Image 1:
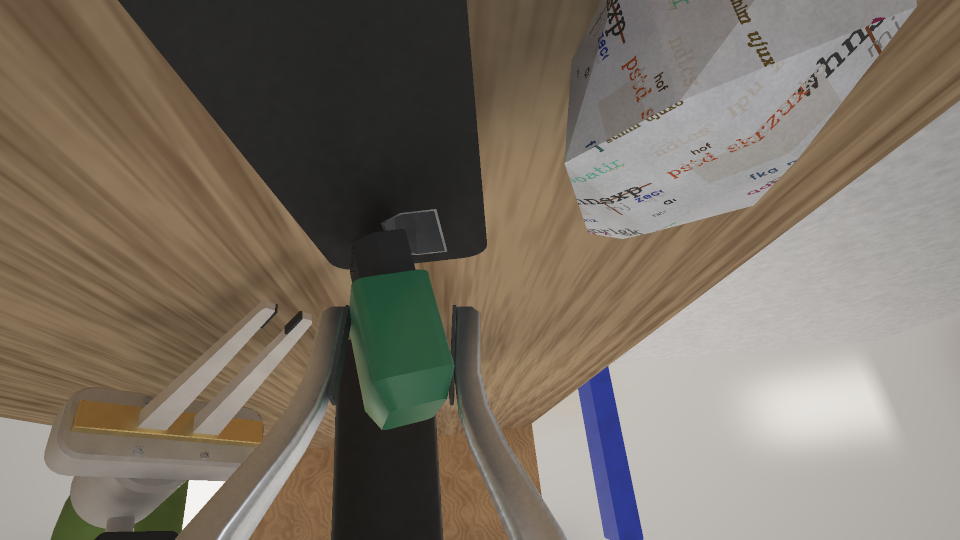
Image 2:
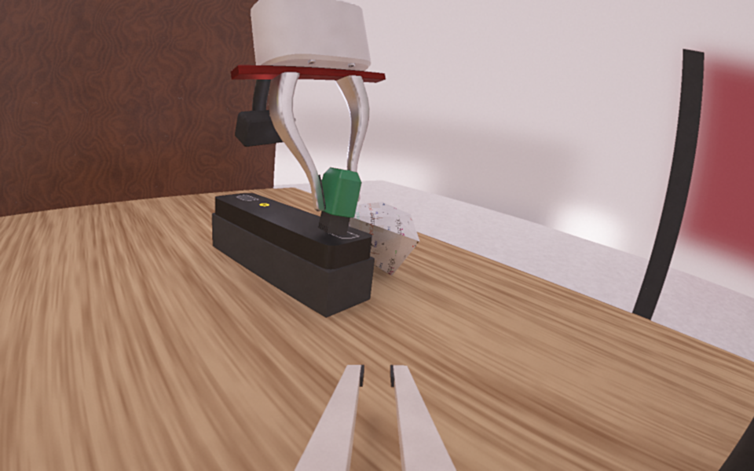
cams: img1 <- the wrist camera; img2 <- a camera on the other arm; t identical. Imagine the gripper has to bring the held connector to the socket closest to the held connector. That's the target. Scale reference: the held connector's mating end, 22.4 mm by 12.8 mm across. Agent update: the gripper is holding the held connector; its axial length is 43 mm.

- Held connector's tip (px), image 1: (375, 253)
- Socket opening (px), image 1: (414, 235)
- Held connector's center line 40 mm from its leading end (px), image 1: (409, 402)
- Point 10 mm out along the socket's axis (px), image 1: (416, 269)
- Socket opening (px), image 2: (340, 233)
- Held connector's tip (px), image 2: (330, 231)
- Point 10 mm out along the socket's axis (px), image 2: (341, 219)
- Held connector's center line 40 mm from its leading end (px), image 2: (342, 173)
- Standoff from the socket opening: 3.5 mm
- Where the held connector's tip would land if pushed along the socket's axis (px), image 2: (330, 236)
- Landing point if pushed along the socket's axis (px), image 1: (375, 241)

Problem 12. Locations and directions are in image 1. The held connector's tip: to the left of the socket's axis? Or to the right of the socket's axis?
Left

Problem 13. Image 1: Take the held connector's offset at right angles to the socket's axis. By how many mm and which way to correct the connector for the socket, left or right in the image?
10.5 mm right

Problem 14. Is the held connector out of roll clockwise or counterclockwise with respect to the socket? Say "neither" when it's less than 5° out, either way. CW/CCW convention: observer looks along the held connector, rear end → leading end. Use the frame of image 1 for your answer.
Clockwise

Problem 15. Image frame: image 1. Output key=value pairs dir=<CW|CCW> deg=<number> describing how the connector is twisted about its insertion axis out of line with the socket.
dir=CW deg=19

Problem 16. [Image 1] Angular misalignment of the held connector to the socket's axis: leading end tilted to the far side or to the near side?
Far side

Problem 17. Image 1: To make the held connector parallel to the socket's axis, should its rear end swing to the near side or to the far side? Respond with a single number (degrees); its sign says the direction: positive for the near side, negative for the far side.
-3

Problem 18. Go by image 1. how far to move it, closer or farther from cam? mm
closer, 3.2 mm

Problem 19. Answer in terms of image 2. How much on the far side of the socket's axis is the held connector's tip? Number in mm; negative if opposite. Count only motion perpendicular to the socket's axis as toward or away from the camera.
-8.6

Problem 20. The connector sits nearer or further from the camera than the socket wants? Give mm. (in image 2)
Nearer, 8.6 mm.
